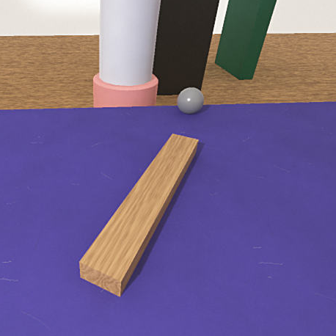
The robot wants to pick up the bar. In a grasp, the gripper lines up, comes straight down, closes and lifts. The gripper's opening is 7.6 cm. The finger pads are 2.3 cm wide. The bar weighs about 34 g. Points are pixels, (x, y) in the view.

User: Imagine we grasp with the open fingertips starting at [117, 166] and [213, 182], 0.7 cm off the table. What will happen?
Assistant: It's held firmly, and lifts cleanly.
